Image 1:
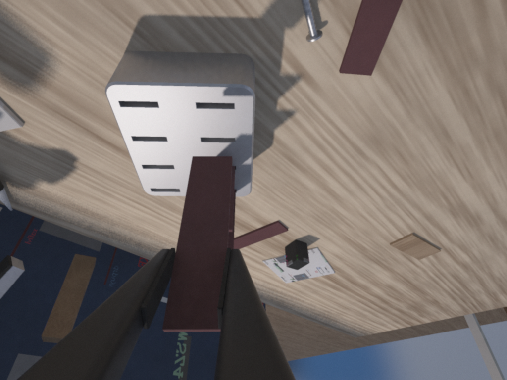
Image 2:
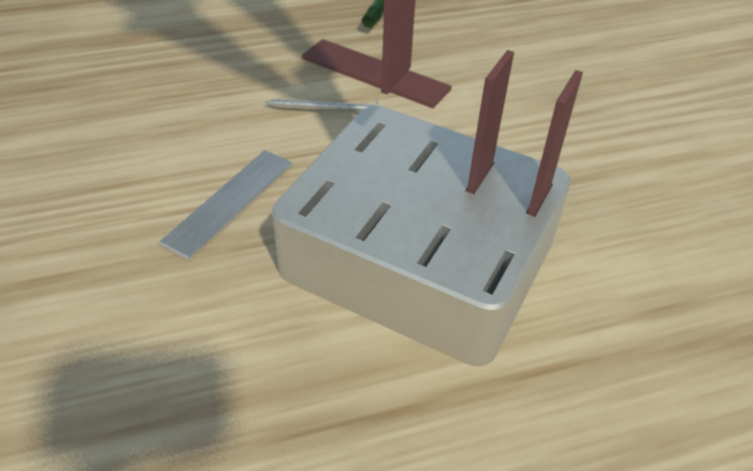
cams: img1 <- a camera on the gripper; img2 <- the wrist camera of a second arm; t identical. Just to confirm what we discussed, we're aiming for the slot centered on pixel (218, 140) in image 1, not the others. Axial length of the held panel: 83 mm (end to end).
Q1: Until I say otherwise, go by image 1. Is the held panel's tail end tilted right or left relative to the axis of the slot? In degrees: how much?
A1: 0 degrees

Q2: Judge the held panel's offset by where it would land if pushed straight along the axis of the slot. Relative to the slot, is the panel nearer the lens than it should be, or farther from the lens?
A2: Nearer
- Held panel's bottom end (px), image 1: [212, 158]
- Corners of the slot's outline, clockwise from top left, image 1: [200, 137], [235, 138], [235, 142], [201, 142]
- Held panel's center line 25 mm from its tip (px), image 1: [208, 195]
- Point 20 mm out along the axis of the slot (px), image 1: [215, 163]
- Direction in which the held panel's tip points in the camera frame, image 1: [-0.01, -0.77, 0.63]
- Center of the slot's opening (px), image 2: [423, 155]
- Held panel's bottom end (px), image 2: [396, 80]
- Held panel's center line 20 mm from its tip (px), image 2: [398, 31]
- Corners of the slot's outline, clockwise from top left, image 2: [431, 140], [438, 142], [416, 172], [408, 169]
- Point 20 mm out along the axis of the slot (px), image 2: [427, 115]
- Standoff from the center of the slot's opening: 30.5 mm
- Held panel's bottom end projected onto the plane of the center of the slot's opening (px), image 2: [392, 144]
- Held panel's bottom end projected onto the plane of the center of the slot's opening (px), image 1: [216, 121]

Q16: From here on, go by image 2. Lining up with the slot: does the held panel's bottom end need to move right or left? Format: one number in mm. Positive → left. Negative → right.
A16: -12.8

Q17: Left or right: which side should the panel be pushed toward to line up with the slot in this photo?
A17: right

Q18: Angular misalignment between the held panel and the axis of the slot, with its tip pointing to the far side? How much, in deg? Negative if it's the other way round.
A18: 0
